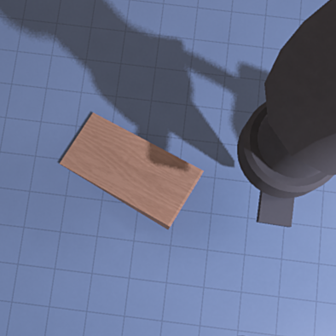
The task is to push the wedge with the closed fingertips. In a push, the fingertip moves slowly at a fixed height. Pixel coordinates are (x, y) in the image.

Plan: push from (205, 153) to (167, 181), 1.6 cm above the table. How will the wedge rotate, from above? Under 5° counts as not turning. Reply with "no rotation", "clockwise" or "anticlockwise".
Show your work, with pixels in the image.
In the image, it goes mostly left.
The center of mass is at (144, 177).
The push's line passes below the center of mass.
Pushing left, below the center of mass, turns it clockwise.
Answer: clockwise
